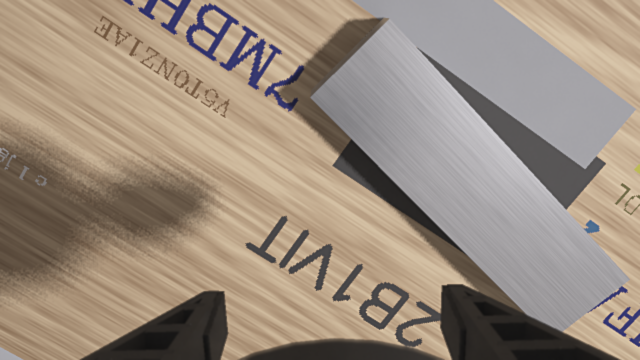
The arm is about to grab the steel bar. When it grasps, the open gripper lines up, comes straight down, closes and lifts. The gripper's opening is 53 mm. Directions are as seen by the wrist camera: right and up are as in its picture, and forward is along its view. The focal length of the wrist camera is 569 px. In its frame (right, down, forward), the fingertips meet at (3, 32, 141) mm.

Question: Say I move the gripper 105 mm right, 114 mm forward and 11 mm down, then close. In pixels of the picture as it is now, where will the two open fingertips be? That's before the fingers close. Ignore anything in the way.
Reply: (502, 278) and (621, 275)

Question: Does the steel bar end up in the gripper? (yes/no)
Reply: no

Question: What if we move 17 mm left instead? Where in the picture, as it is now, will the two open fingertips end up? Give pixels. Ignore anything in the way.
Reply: (156, 312) and (369, 306)

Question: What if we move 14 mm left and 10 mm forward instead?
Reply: (179, 303) and (378, 297)
